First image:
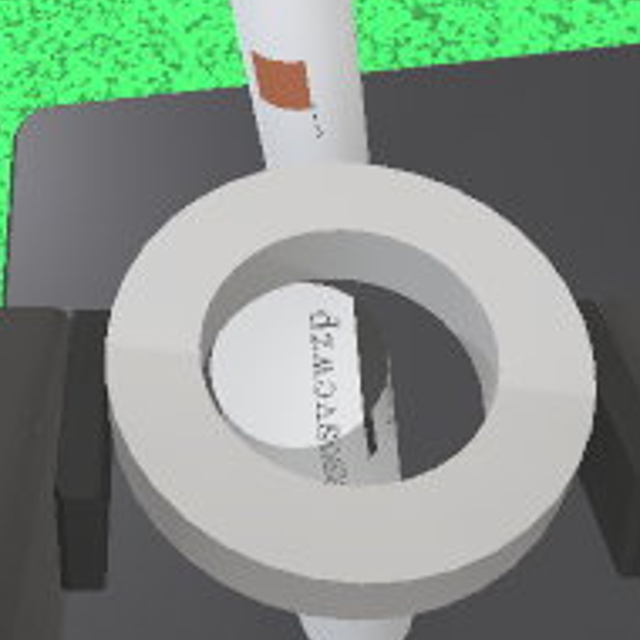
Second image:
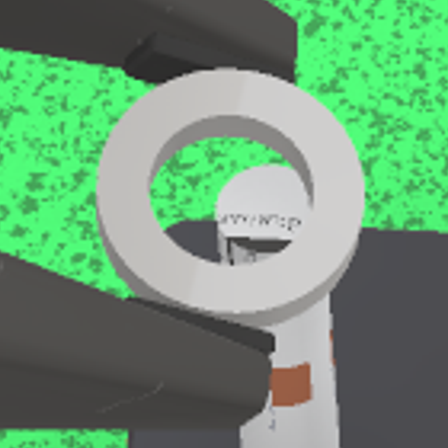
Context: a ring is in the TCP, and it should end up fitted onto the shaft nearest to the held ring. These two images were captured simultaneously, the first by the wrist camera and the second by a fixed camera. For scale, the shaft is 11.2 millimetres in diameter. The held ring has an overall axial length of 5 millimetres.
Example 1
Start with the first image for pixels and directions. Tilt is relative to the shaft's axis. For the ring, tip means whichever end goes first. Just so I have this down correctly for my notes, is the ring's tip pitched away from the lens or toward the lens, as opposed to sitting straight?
Toward
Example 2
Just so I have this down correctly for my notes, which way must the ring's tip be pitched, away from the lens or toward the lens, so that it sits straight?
Away
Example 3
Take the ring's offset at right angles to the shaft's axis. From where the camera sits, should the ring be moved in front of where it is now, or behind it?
behind
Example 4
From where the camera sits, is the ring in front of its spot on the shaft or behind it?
in front
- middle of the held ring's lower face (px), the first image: (341, 395)
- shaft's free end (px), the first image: (298, 362)
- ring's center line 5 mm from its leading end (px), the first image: (348, 350)
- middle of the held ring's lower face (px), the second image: (228, 210)
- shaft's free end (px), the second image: (269, 208)
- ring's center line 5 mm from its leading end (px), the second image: (231, 190)
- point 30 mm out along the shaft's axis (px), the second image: (253, 34)
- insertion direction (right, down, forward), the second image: [-0.02, 0.50, 0.87]
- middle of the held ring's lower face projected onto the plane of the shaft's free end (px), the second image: (230, 227)
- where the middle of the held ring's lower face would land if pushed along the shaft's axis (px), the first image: (345, 415)
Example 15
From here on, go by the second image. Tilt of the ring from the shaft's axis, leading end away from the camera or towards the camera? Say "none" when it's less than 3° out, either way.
away
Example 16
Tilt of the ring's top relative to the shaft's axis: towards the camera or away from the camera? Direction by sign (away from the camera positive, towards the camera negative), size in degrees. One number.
-10
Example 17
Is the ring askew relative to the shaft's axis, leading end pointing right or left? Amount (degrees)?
5° left
